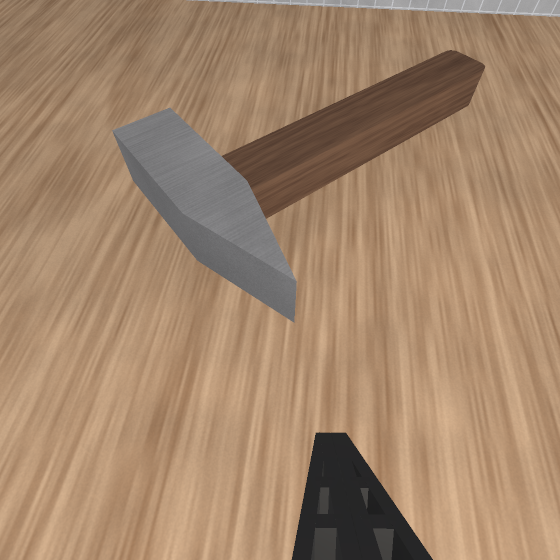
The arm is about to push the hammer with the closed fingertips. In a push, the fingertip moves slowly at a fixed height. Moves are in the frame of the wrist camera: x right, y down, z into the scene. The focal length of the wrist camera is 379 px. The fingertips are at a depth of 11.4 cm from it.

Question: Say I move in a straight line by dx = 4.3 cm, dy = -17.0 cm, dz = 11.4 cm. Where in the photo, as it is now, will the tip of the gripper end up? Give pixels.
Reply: (376, 76)

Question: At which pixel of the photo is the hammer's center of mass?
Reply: (215, 190)

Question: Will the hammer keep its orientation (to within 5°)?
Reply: No.
